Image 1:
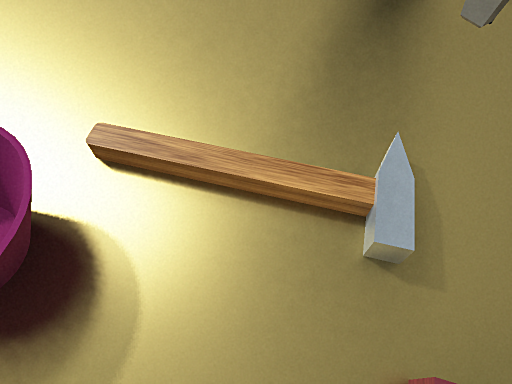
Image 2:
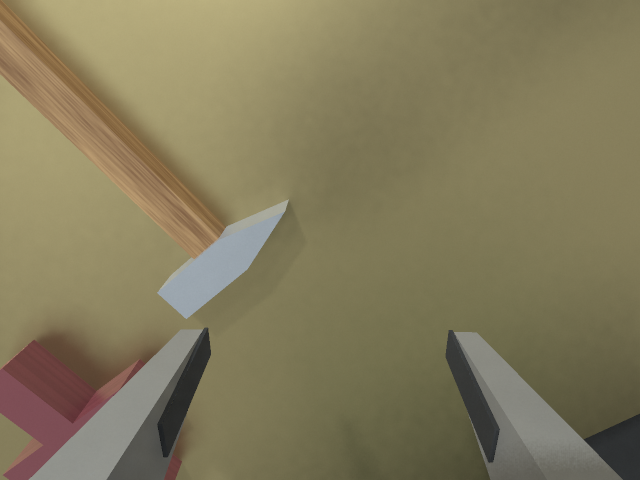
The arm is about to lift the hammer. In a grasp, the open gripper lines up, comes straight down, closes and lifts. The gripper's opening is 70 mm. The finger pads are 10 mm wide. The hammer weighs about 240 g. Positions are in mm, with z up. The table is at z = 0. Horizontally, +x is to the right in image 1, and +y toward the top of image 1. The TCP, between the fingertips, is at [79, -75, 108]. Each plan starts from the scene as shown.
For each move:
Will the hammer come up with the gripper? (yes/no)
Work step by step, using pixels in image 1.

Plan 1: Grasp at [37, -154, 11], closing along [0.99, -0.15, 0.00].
Open fingertips: [325, 241] and [455, 260]
Their height above the table: 11 mm
Way in: clear.
The fingers overlap it by 10 mm from their tips.
Width at the pads: 20 mm
Once gripped, the pads press on it head-on.
Weight: about 240 g
Center of mass: [367, 198], 34 mm horizontally from the middle of where it's gripped
The pads can hold that.
Answer: yes

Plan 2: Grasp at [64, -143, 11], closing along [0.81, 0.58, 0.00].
Open fingertips: [392, 268] and [473, 201]
Their height above the table: 11 mm
Way in: clear.
The fingers overlap it by 9 mm from their tips.
They only catch its edge, so the first finger pushes it aside.
Answer: no

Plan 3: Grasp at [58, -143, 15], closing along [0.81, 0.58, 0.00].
Open fingertips: [383, 264] and [467, 197]
Their height above the table: 15 mm
Way in: clear.
The fingers overlap it by 5 mm from their tips.
They meet a corner or a slope.
That's too steep for friction to hold.
Answer: no
